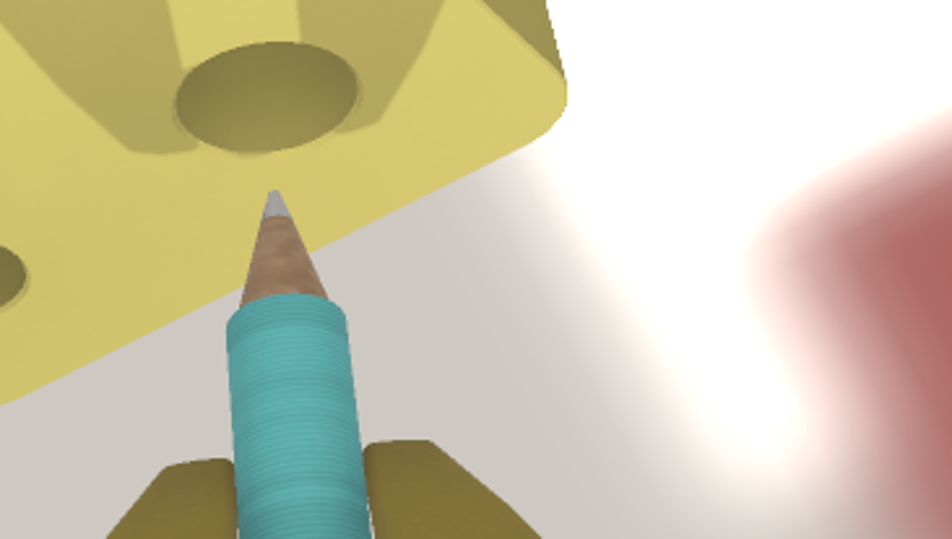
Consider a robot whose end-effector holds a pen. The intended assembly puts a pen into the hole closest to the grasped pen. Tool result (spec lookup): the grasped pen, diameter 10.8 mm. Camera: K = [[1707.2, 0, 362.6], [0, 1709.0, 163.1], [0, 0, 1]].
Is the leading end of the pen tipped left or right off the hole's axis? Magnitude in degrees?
2° right

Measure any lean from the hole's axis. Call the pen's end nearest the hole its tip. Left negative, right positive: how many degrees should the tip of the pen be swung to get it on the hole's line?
-2°

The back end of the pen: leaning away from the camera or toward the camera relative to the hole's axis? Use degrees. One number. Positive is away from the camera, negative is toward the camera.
-2

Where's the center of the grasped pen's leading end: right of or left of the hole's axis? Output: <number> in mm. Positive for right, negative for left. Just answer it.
-1

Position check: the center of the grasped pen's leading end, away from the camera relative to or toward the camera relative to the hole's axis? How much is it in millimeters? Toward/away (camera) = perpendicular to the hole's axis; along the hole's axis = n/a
4 mm away

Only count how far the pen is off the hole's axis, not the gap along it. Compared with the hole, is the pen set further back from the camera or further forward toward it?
Further back

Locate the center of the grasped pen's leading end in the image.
[274, 193]

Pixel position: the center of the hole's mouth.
[267, 103]

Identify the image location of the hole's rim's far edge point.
[274, 155]

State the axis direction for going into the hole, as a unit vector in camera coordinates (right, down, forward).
[-0.14, -0.81, 0.57]

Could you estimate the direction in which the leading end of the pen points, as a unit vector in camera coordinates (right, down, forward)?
[-0.10, -0.79, 0.60]

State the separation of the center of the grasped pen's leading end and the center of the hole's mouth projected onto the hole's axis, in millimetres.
7

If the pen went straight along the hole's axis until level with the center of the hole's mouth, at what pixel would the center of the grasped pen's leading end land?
[265, 131]

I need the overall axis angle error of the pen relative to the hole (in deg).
3
